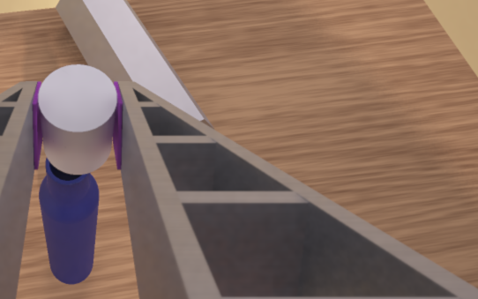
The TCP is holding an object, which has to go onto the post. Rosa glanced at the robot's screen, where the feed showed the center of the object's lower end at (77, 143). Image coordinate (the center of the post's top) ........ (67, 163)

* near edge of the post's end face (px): (68, 184)
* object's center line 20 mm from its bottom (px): (77, 103)
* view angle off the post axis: 24.5°
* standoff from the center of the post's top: 16 mm
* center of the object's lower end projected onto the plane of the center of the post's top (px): (77, 168)
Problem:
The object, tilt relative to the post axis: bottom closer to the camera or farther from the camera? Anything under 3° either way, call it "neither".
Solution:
neither
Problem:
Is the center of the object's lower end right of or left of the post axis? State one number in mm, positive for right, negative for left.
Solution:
3
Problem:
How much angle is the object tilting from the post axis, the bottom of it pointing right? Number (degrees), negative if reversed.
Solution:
0.0
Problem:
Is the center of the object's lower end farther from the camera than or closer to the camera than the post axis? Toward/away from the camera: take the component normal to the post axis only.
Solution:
closer
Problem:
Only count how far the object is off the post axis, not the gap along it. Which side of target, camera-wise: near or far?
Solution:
Near.
